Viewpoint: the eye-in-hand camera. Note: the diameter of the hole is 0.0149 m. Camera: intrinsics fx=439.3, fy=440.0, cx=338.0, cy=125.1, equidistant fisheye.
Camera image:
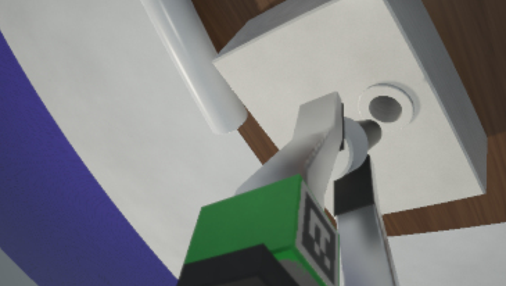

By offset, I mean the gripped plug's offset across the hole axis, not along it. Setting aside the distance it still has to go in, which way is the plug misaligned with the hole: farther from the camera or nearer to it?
Farther

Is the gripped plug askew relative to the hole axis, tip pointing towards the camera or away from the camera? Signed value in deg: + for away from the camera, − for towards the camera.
27

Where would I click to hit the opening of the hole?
(385, 109)

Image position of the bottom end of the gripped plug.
(369, 132)

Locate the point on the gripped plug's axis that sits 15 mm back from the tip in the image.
(355, 138)

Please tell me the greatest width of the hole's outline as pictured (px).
34

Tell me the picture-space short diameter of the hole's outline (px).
27

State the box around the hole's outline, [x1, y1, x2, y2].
[368, 95, 402, 122]

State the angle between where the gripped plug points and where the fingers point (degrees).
35

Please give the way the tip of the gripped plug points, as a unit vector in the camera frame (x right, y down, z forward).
[0.43, -0.14, 0.89]

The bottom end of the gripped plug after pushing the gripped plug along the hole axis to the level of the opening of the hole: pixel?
(376, 111)

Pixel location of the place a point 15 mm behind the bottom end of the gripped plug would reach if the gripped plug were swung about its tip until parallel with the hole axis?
(361, 157)

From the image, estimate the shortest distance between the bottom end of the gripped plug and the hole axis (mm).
4.5
